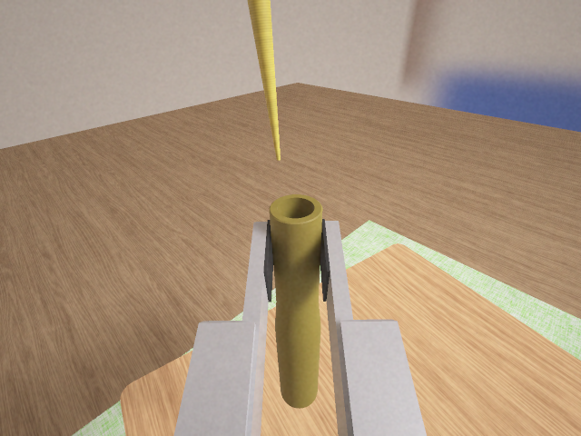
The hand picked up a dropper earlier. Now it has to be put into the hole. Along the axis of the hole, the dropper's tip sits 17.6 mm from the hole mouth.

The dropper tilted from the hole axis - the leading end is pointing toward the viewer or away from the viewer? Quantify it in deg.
6 deg toward

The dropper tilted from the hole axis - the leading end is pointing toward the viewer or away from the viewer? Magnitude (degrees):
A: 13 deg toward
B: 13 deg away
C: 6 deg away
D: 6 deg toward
D
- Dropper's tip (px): (278,159)
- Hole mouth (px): (295,207)
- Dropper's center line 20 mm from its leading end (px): (269,90)
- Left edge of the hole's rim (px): (276,208)
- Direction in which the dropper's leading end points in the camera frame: [0.10, 0.86, 0.49]
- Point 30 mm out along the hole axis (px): (294,119)
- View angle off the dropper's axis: 72 deg
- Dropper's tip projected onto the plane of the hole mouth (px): (281,207)
